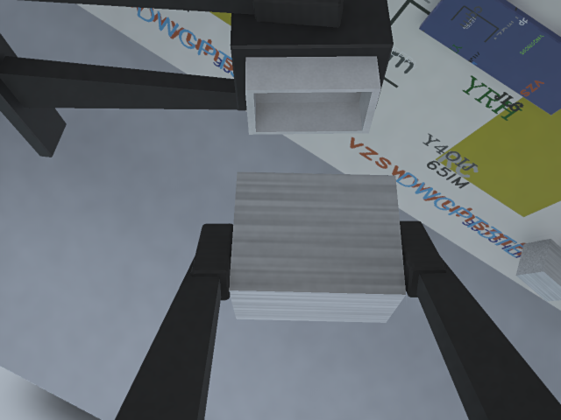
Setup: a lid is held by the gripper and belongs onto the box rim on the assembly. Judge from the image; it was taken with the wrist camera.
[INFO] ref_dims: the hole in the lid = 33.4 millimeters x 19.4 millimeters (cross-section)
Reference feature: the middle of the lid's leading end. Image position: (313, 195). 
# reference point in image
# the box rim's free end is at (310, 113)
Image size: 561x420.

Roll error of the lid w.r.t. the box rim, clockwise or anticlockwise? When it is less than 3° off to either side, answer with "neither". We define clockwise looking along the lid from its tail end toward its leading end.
neither
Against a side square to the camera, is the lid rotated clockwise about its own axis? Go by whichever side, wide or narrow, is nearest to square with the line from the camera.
yes
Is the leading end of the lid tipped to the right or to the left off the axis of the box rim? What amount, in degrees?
2° right
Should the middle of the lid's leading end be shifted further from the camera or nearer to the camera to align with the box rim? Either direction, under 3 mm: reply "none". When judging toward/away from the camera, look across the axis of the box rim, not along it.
nearer
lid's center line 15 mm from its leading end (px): (313, 252)
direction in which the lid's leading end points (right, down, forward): [0.02, -0.89, 0.45]
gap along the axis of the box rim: 22 mm
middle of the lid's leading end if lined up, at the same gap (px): (314, 187)
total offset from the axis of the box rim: 4 mm
